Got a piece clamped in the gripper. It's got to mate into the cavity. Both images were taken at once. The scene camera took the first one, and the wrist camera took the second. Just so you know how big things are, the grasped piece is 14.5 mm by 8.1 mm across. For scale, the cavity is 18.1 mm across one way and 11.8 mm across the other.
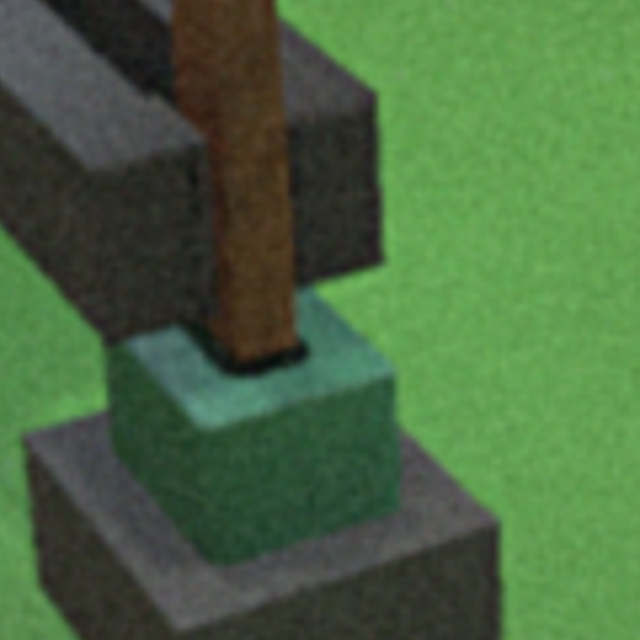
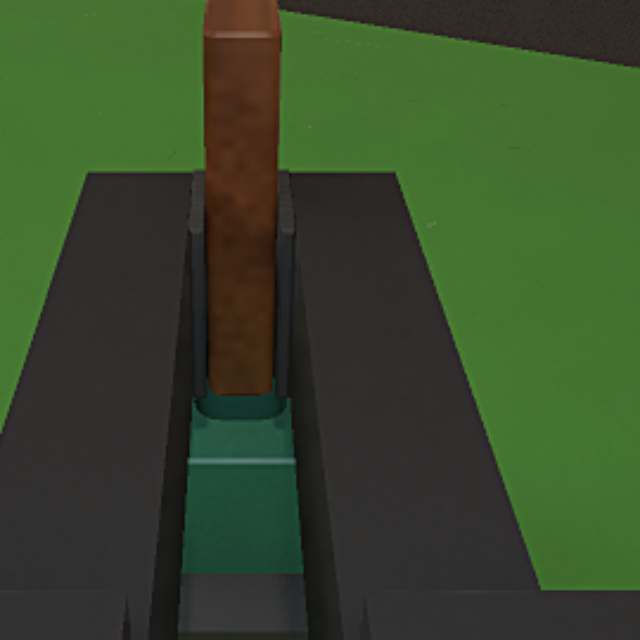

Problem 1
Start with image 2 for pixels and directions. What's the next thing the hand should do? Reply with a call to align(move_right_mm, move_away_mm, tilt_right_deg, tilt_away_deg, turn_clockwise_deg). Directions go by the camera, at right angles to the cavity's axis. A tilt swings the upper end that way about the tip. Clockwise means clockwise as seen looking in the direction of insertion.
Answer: align(0.0, -0.4, 0, 0, 0)

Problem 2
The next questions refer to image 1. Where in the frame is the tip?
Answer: (245, 328)

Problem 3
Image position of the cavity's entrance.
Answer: (244, 338)

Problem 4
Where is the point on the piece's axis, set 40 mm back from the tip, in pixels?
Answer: (225, 25)

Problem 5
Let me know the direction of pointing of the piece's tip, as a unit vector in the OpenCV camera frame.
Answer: [0.04, 0.90, 0.44]

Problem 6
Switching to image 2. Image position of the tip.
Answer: (240, 361)

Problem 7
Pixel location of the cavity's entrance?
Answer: (240, 373)

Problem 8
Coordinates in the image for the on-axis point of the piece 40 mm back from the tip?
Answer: (241, 76)

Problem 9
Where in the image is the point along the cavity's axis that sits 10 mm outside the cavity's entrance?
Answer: (240, 312)

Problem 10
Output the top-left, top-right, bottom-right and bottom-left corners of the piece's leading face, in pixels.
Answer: (214, 330), (266, 330), (269, 395), (212, 395)

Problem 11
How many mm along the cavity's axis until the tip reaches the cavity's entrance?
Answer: 1.7 mm

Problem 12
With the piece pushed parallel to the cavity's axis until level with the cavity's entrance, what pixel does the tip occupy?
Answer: (240, 371)

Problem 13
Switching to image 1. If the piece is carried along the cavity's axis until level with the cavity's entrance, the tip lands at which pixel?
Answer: (245, 340)
